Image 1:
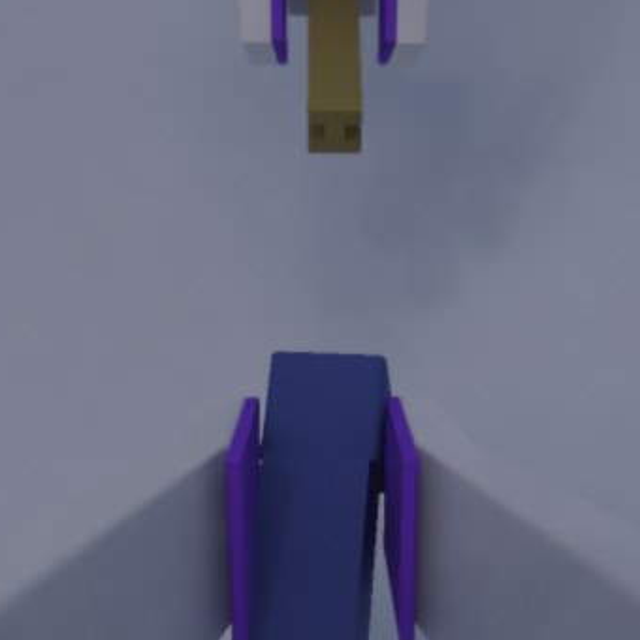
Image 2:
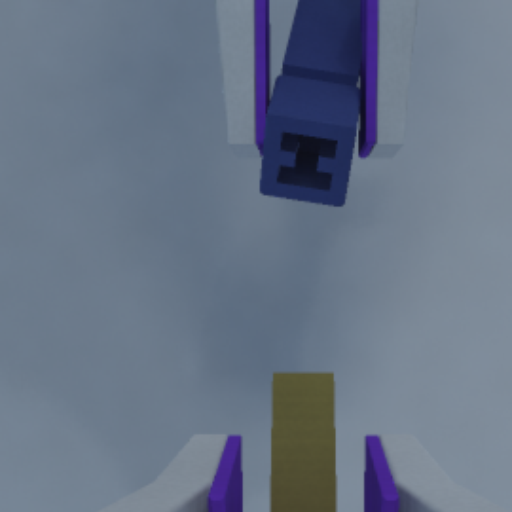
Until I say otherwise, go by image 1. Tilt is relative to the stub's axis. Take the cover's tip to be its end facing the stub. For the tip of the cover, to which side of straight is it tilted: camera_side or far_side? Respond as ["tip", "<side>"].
["tip", "camera_side"]

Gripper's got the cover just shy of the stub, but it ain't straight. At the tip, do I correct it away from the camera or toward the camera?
Away

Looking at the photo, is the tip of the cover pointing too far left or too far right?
It's pointing too far right.

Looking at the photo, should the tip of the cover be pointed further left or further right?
It should be pointed further left.

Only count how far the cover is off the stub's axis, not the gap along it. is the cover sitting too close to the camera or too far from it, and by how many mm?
too close to the camera, 1.2 mm

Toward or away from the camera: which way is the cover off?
Toward the camera

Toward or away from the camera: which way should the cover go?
Away from the camera

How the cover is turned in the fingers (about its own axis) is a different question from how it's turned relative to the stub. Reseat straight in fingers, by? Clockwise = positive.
+7°

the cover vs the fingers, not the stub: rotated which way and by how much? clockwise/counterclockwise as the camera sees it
counterclockwise, 7°

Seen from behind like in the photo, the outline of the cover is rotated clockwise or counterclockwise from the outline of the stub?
counterclockwise

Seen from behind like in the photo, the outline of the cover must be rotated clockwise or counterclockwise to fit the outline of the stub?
clockwise

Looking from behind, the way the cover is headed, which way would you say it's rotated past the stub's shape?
Counterclockwise.
